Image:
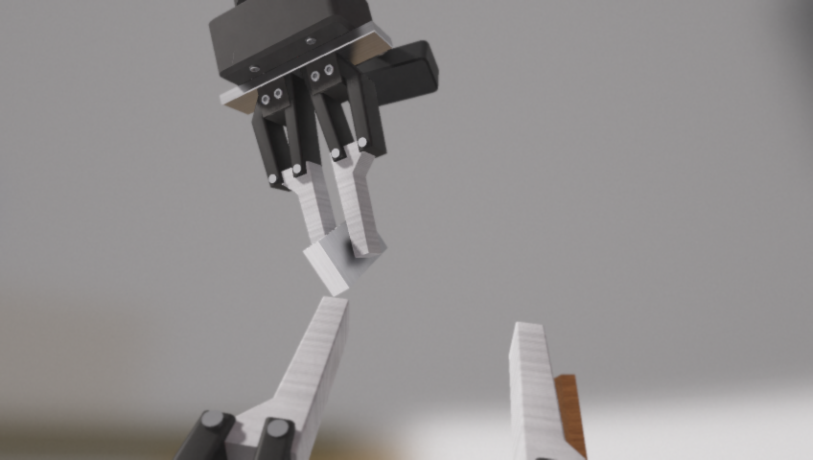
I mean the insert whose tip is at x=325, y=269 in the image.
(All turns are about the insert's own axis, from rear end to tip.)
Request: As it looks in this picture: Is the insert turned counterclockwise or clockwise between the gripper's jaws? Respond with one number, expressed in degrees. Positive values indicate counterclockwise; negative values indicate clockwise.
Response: 12
